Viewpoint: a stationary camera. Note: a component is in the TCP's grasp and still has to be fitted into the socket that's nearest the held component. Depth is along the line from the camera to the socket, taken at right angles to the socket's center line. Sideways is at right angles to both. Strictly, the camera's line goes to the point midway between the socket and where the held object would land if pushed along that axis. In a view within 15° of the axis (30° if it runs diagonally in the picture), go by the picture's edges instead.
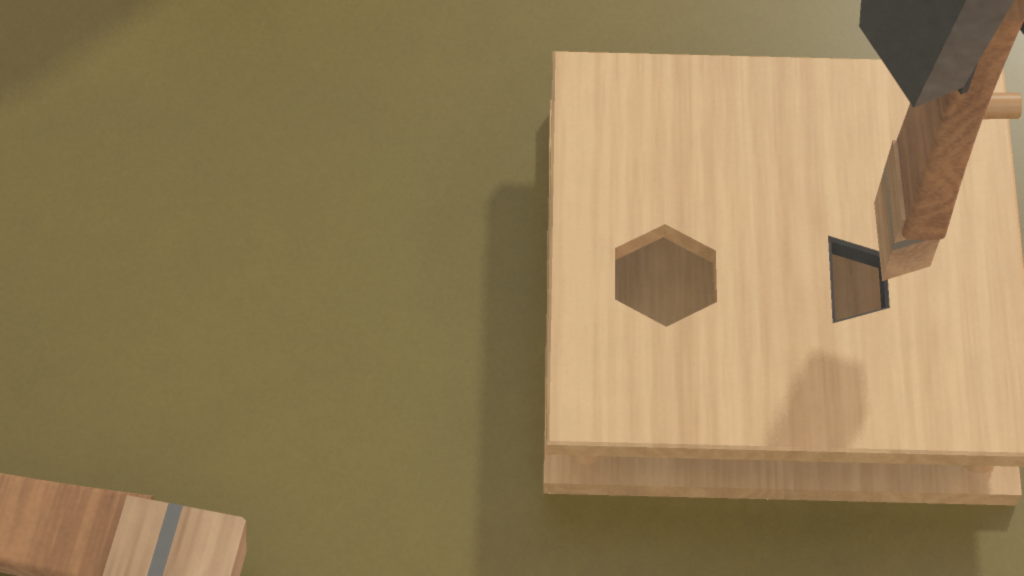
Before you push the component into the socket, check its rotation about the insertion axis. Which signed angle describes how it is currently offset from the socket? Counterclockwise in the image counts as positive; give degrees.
+2°
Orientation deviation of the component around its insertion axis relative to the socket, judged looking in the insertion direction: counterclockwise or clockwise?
counterclockwise
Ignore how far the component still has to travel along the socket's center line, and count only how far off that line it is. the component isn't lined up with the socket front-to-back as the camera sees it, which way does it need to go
back, away from the camera
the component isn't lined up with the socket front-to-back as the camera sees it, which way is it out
forward, toward the camera
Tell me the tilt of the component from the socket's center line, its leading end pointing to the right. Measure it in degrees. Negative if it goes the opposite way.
0
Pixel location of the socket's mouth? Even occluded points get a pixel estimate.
(859, 279)
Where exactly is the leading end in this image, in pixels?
(902, 243)
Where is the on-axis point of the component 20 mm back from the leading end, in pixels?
(928, 163)
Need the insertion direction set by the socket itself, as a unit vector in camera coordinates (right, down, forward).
[-0.01, 0.47, 0.88]
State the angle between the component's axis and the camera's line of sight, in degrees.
31
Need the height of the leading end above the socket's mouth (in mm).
13.8
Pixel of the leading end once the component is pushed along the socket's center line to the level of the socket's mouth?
(885, 293)
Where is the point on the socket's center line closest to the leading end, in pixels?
(875, 229)
